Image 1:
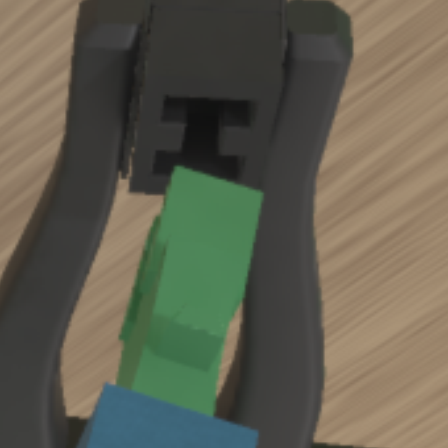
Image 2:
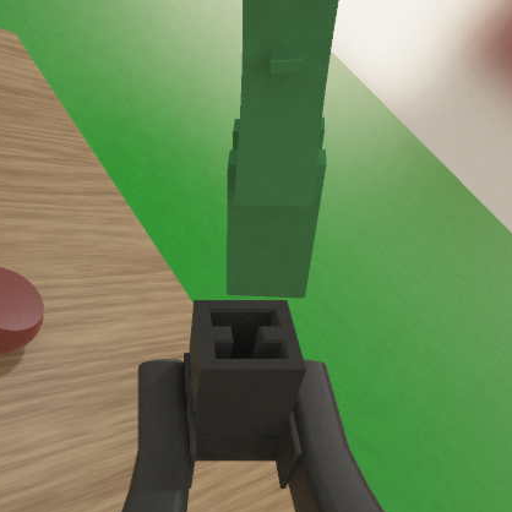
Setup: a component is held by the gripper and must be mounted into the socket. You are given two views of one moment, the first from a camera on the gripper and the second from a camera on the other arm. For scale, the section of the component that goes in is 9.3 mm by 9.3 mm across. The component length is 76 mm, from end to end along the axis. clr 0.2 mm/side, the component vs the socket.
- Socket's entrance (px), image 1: (201, 140)
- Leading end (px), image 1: (203, 213)
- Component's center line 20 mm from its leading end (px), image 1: (174, 336)
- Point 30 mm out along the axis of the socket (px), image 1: (195, 306)
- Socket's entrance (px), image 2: (246, 332)
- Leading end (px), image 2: (266, 272)
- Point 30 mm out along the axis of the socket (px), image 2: (287, 125)
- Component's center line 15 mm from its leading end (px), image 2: (275, 163)
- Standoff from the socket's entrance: 11.9 mm
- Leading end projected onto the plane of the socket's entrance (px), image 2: (252, 339)
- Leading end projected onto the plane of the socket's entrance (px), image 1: (205, 153)
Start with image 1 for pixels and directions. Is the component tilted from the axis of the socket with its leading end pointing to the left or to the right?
Right
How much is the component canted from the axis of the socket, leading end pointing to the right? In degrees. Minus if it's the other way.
7
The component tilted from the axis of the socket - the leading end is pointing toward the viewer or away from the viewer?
Toward
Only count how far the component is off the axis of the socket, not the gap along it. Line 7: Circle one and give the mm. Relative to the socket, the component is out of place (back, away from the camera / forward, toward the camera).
Back, away from the camera, 1.5 mm
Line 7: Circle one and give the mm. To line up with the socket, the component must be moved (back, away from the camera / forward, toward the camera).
Forward, toward the camera, 1.5 mm
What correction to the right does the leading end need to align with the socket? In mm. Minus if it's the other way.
-0.4
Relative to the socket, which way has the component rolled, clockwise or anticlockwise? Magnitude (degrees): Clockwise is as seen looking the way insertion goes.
Clockwise, 11°
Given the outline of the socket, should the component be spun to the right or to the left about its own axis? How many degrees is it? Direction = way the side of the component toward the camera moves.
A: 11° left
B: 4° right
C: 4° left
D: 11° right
A
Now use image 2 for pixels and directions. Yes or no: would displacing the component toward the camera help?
No
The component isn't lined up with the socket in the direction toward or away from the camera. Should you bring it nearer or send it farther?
Farther
